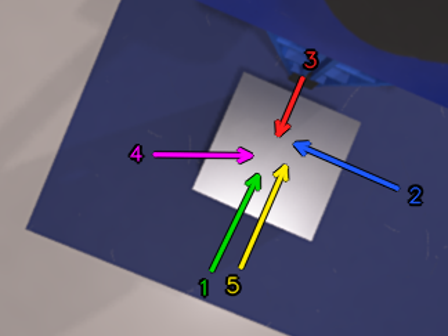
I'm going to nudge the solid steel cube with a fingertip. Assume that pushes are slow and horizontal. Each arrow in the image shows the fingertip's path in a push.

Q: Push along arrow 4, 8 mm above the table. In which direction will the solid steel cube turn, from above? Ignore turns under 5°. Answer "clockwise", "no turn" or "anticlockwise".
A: no turn

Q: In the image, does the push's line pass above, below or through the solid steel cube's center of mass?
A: Through it

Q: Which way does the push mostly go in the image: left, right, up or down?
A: right

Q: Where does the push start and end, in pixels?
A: From (154, 154) to (250, 155)
